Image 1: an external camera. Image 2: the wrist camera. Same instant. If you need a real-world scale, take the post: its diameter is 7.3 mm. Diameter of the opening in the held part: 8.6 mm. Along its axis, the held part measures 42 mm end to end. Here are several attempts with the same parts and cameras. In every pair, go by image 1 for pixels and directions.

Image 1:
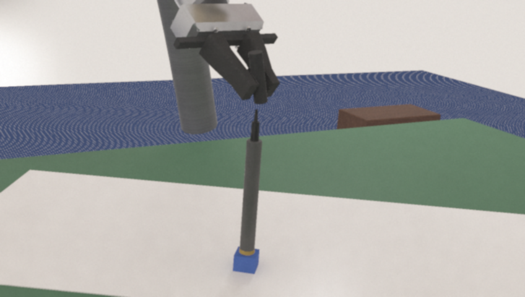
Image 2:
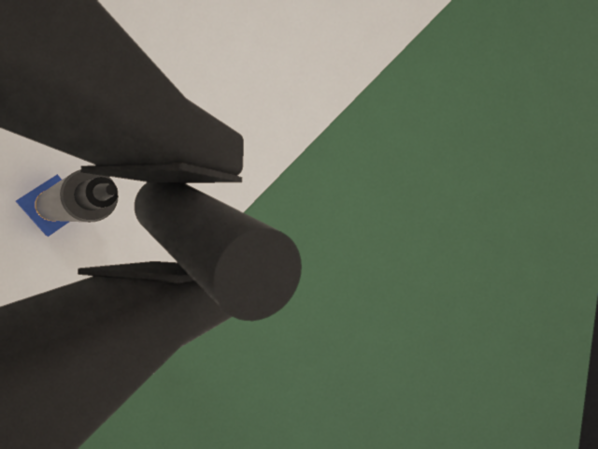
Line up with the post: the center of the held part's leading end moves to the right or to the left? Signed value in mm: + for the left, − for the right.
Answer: 3.1
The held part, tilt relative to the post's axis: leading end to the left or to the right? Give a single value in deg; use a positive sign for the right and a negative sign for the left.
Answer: 10
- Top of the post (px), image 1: [256, 109]
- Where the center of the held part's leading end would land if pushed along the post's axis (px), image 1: [260, 111]
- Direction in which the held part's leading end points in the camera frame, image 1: [0.10, 0.90, 0.41]

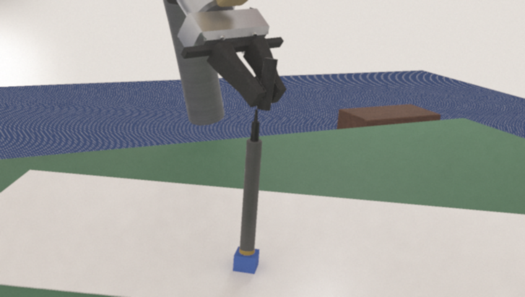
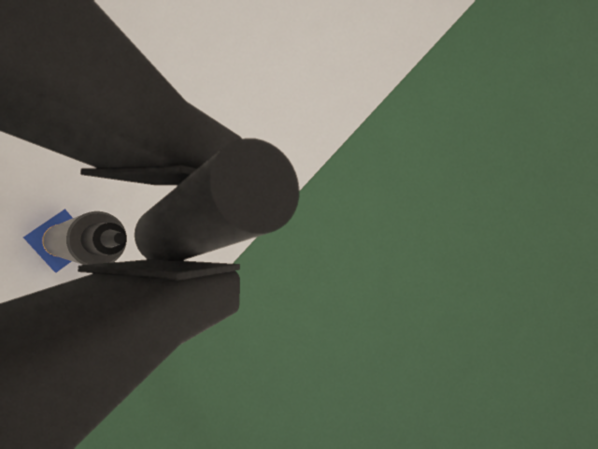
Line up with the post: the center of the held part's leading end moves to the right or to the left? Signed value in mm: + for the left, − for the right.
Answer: 5.5
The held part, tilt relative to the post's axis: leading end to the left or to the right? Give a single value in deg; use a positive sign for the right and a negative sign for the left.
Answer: -4
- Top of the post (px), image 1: [256, 109]
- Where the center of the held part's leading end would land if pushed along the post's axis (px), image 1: [263, 111]
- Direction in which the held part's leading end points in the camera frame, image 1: [-0.15, 0.97, 0.19]

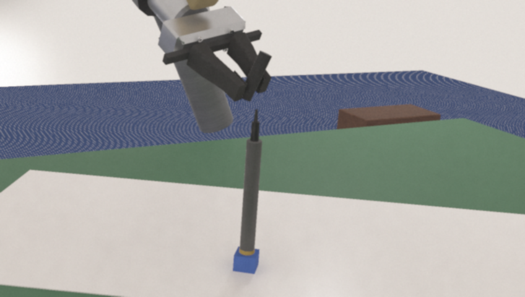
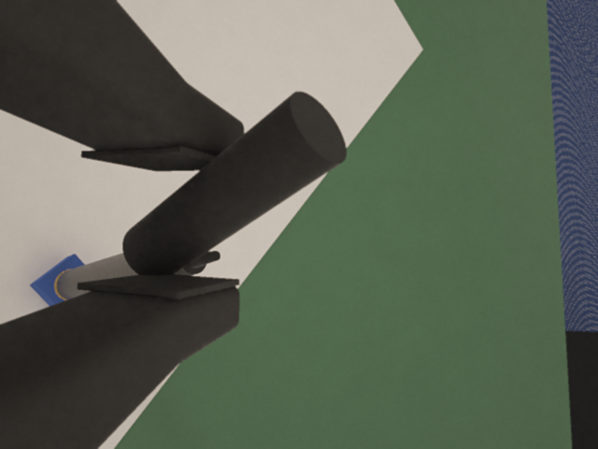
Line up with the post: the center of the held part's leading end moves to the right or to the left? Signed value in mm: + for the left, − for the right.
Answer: -10.6
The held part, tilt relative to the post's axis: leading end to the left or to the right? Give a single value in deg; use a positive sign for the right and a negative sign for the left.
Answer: -22
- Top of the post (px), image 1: [256, 109]
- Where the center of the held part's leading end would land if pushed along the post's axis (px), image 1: [244, 105]
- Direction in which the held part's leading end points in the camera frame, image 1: [-0.43, 0.88, 0.22]

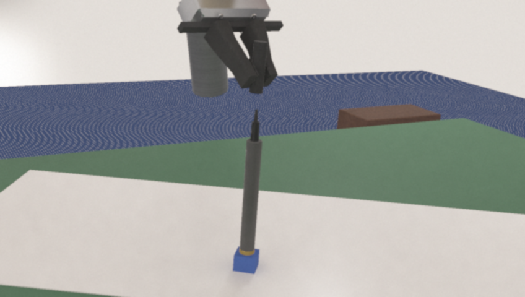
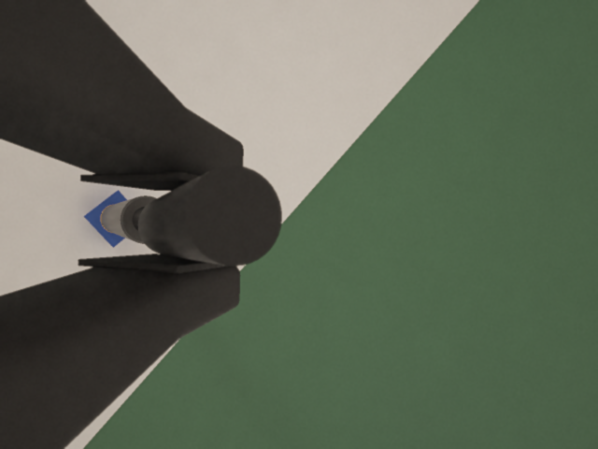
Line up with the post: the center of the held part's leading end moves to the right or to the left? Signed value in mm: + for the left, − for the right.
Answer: -1.6
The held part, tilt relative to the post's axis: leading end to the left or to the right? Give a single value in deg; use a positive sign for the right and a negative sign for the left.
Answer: -2
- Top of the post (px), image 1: [256, 109]
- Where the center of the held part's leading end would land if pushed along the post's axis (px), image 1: [254, 109]
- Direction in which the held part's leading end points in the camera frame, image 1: [-0.10, 0.96, 0.26]
